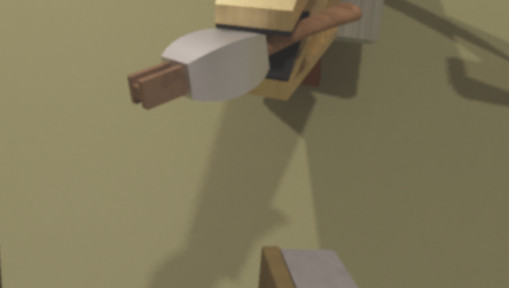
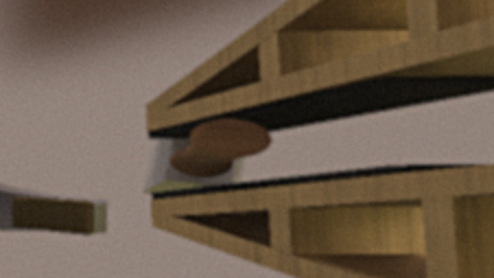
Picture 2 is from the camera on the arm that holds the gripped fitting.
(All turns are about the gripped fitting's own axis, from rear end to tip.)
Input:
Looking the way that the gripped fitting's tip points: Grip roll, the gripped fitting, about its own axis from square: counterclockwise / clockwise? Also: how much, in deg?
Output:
Clockwise, 11°

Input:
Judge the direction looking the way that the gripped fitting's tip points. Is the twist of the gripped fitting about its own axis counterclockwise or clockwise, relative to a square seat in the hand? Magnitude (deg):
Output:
Clockwise, 11°
